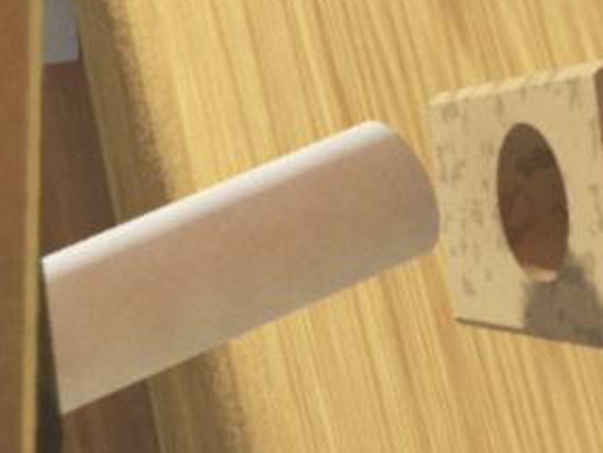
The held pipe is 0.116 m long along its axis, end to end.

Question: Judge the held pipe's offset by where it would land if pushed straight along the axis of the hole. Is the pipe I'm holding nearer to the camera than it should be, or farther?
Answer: It's farther than it should be.

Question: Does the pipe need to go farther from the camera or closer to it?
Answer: Closer to the camera, by 13.7 mm.

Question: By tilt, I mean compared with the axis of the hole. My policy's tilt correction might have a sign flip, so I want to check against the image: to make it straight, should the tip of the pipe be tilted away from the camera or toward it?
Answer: The tip should be tilted toward the camera.

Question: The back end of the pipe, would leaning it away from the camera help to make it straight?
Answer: Yes

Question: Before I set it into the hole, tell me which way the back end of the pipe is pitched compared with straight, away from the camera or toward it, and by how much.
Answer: Toward the camera by 10°

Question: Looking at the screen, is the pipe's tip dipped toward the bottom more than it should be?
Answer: No

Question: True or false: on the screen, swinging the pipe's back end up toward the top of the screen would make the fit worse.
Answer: False

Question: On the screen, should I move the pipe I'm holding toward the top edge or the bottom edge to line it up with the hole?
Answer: bottom

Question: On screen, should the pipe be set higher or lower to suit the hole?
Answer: lower

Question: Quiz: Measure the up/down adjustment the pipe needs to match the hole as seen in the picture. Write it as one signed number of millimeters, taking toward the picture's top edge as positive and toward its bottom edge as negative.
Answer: -3.7 mm
